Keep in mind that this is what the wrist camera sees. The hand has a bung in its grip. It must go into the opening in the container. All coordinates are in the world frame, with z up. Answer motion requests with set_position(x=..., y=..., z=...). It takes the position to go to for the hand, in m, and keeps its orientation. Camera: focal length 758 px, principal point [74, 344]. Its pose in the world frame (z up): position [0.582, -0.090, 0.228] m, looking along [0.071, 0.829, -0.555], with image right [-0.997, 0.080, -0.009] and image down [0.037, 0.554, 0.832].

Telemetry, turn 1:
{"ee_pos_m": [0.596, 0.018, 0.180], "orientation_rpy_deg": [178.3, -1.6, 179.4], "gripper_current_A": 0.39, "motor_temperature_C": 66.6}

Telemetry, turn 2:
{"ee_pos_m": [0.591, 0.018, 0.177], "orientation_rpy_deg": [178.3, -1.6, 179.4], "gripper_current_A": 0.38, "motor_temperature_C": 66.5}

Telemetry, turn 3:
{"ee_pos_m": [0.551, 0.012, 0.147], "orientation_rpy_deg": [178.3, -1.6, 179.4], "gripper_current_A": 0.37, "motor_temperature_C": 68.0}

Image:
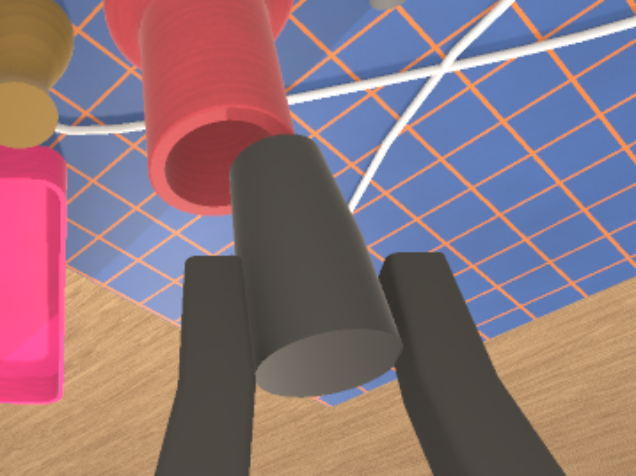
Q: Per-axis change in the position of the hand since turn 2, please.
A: [-0.040, -0.006, -0.030]
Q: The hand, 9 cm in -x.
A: set_position(x=0.461, y=0.012, z=0.147)
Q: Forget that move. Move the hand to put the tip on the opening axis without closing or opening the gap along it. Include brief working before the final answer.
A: Now at [0.551, 0.012, 0.147]
Move by [0.009, 0.002, 0.000]
x: 0.551 + 0.009 = 0.560
y: 0.012 + 0.002 = 0.014
z: 0.147 + 0.000 = 0.147
=> set_position(x=0.560, y=0.014, z=0.147)
